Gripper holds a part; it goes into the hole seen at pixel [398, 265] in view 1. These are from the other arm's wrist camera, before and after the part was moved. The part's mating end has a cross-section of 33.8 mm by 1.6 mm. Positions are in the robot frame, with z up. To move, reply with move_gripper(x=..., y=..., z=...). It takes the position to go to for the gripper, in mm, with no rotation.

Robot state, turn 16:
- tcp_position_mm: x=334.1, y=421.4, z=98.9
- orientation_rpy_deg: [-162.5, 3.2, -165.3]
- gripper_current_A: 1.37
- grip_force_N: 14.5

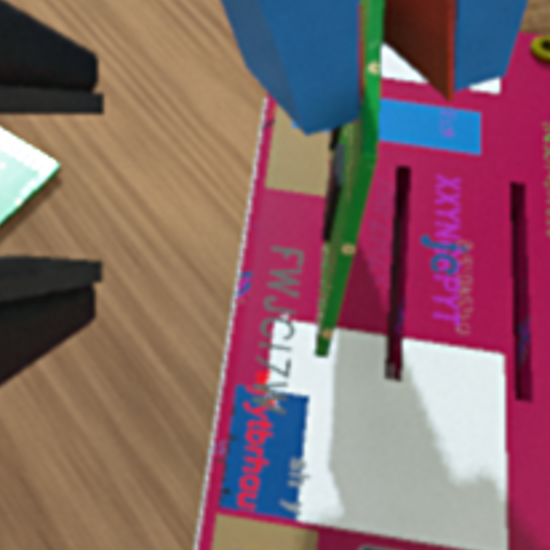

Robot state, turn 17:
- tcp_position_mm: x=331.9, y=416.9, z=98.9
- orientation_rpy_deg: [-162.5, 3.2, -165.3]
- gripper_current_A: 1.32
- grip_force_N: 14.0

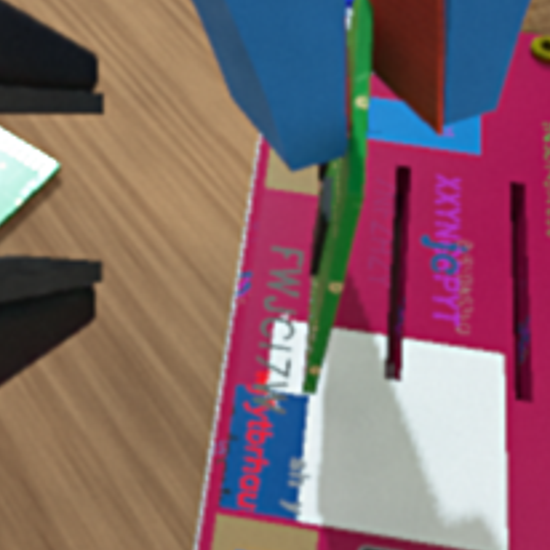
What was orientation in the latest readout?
[-162.5, 3.2, -165.3]
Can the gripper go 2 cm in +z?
move_gripper(x=331.9, y=416.9, z=118.9)
